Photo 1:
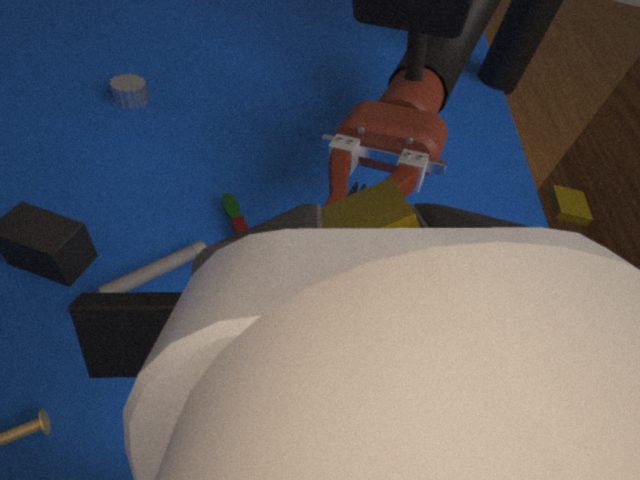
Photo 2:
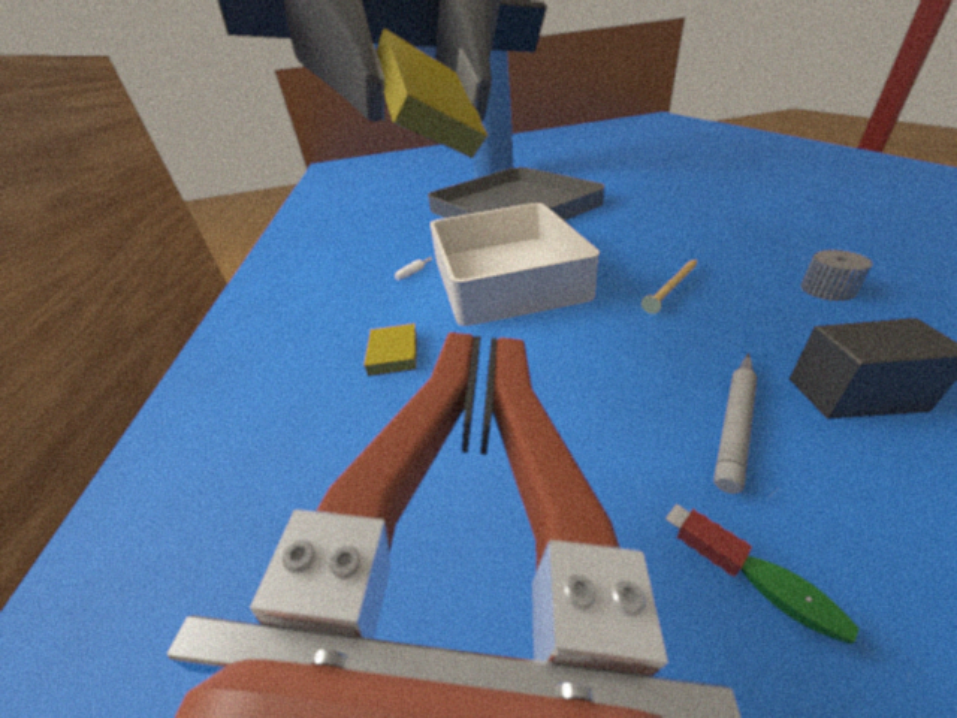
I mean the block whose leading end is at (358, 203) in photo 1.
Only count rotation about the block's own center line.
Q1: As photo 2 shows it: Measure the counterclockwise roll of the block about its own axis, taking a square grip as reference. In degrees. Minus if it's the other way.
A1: -25
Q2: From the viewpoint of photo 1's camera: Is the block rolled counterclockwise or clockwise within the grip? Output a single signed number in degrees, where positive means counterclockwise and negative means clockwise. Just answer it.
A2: 25
